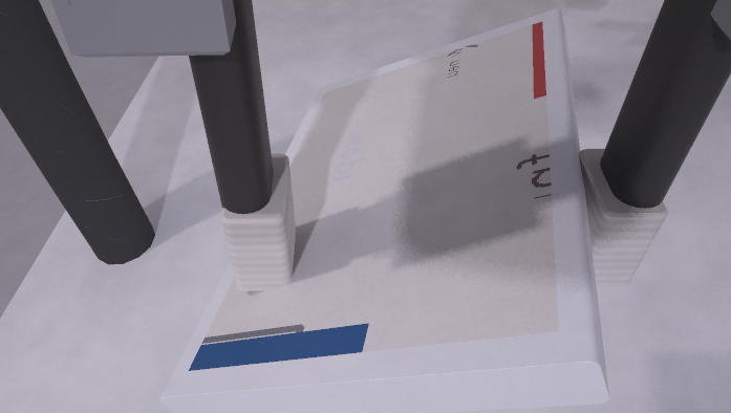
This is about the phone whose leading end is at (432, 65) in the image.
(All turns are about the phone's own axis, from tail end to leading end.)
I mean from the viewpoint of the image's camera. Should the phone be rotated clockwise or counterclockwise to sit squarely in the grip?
Clockwise
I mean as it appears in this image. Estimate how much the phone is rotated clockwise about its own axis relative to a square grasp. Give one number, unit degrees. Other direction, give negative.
-24
